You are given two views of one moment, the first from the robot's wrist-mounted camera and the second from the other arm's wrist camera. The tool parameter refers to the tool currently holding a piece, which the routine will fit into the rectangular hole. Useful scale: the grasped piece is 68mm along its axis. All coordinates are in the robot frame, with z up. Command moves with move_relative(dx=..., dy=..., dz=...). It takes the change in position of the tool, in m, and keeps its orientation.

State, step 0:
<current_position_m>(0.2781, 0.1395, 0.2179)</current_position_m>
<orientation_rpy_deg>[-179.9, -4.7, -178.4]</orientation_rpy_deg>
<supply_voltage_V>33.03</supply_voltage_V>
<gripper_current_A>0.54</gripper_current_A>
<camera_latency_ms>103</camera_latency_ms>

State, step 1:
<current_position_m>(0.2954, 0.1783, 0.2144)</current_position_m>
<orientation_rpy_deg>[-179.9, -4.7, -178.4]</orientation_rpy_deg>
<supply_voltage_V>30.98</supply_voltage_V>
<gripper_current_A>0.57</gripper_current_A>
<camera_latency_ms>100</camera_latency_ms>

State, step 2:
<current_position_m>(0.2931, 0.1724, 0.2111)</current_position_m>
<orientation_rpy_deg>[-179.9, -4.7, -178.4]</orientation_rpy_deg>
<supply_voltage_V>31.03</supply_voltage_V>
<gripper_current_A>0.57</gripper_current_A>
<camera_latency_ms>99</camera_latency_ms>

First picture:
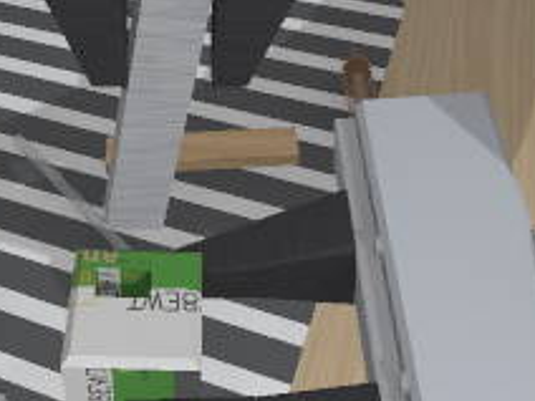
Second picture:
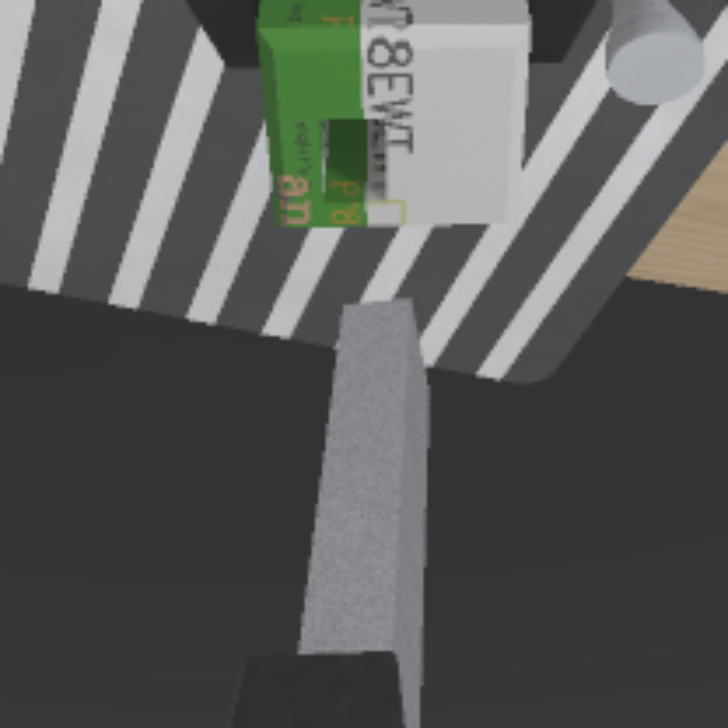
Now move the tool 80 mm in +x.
move_relative(dx=0.0800, dy=0.0000, dz=0.0000)

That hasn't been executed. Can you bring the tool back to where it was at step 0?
move_relative(dx=-0.0150, dy=-0.0329, dz=0.0068)
